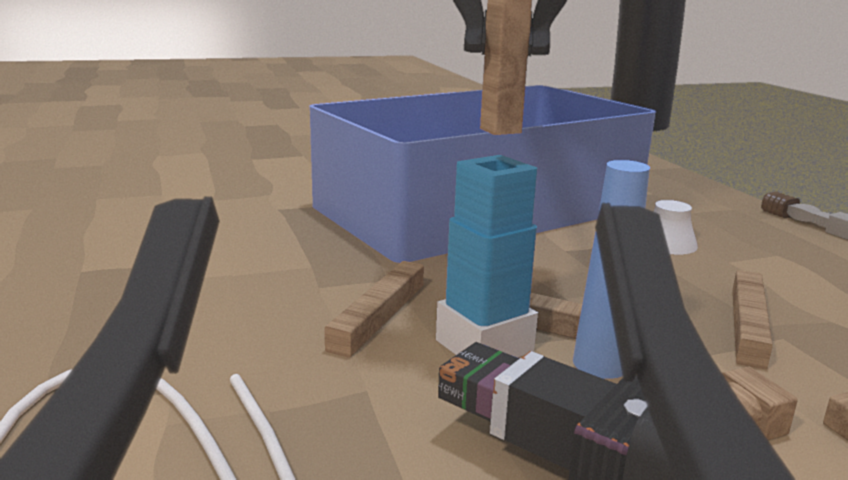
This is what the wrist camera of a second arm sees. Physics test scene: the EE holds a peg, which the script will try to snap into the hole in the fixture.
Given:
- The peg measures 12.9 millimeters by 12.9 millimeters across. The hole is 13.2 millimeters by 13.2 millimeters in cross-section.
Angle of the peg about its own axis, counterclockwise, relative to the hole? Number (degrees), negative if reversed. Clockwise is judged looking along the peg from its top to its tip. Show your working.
Across its tip, its midline runs from [486, 131] to [514, 129]
Matched to the hole, that would run from [488, 132] to [513, 128]
So it's rolled about 11° clockwise
=> -11
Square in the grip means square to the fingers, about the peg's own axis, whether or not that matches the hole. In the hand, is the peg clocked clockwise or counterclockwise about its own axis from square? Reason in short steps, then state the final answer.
Across its tip, its midline runs from [486, 131] to [514, 129]
Square in the fingers, that would run from [484, 129] to [517, 131]
So it's rolled about 29° counterclockwise
=> Counterclockwise
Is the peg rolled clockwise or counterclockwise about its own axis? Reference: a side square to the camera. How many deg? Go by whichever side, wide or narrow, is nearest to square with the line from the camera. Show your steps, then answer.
Across its tip, its midline runs from [486, 131] to [514, 129]
Square to the camera, that would run from [484, 129] to [517, 131]
So it's rolled about 30° counterclockwise
=> 30° counterclockwise
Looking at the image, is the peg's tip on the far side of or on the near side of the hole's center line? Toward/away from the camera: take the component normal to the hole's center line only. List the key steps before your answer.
Tip at [500, 130], hole at [496, 164]
Gap along the axis ≈ 15.1 mm
Pushed straight in, it lands at [498, 167]
Its miss has a component of 2.2 px to the near side
Scale that way ≈ 0.65 px/mm
Offset = 2.2 / 0.65 = 3.4 mm
=> Near side
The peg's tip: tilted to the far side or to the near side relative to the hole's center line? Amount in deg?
0°
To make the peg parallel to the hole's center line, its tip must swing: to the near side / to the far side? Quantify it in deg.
0°
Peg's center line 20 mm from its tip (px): [504, 79]
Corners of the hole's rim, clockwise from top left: [474, 163], [498, 159], [519, 166], [494, 171]
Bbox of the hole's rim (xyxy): [474, 159, 519, 171]
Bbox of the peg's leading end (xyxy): [478, 126, 523, 135]
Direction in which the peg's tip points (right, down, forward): [-0.03, 0.93, 0.36]
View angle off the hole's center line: 75°
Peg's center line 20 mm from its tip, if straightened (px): [504, 79]
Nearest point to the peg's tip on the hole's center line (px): [499, 128]
